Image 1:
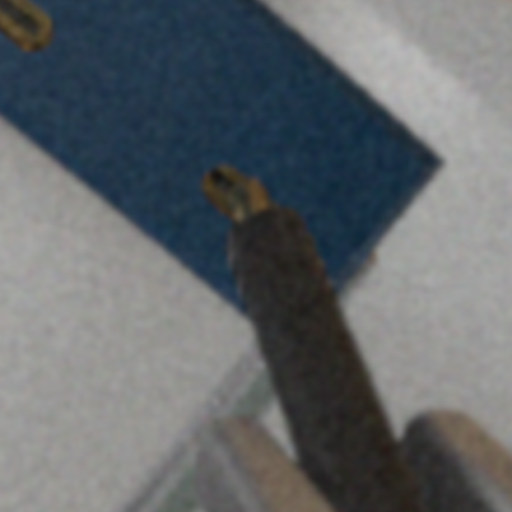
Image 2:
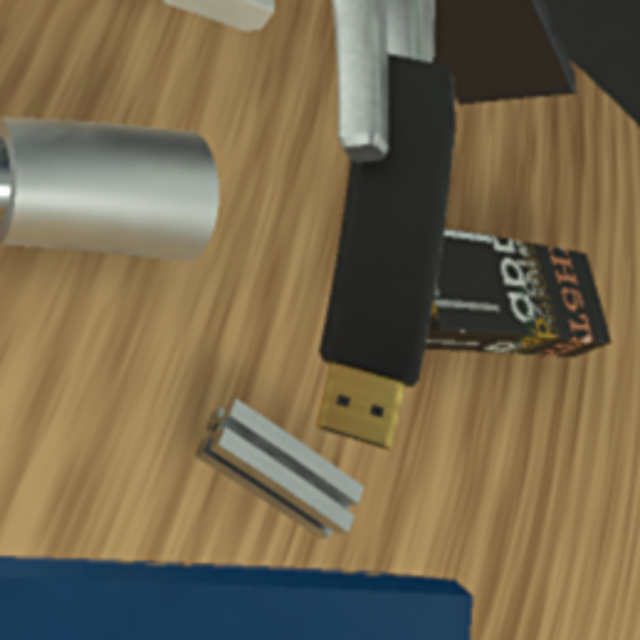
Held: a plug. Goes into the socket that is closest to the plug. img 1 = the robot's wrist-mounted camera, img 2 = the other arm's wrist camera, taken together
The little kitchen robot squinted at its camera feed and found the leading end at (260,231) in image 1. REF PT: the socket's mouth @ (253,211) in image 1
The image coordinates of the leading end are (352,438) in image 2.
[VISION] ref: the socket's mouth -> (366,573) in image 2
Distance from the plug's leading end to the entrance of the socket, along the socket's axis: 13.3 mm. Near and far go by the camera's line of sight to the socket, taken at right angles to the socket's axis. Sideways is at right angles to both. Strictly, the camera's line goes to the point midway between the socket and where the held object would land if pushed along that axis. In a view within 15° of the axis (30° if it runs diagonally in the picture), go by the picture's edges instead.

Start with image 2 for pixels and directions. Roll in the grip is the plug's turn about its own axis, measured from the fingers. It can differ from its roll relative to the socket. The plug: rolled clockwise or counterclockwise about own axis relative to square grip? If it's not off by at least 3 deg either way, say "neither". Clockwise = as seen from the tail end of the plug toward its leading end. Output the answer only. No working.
counterclockwise
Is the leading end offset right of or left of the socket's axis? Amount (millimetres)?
left, 2 mm
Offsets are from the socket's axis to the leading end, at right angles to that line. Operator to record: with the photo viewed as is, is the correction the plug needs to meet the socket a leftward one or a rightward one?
Rightward
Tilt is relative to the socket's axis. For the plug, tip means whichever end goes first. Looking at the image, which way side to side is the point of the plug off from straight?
Left
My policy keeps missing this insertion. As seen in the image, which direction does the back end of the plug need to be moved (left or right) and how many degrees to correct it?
Left, 15 degrees
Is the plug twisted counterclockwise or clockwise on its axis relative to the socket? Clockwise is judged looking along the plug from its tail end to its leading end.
clockwise
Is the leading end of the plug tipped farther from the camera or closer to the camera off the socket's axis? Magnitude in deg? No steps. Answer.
farther, 3 deg
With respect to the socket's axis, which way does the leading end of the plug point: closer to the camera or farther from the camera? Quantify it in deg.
farther, 3 deg
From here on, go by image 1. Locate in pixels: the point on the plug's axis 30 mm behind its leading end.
(362,500)
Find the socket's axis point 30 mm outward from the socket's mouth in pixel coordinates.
(327,314)
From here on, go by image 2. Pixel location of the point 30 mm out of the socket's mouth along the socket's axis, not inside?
(360,280)
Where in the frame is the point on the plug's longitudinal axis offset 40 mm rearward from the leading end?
(409,77)
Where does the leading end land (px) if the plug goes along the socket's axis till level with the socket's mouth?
(350,572)
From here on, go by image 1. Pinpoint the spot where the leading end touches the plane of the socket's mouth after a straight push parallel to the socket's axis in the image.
(234,194)
